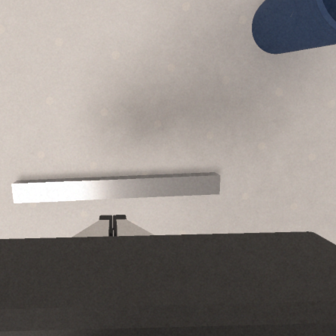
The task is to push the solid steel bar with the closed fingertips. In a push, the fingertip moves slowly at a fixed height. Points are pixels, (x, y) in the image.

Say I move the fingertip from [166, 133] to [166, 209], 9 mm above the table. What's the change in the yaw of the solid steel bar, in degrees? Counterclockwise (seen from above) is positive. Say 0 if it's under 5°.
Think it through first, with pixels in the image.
In the image, it goes mostly down.
The center of mass is at [116, 187].
The push's line passes right of the center of mass.
Pushing down, right of the center of mass, turns it clockwise.
Answer: -20
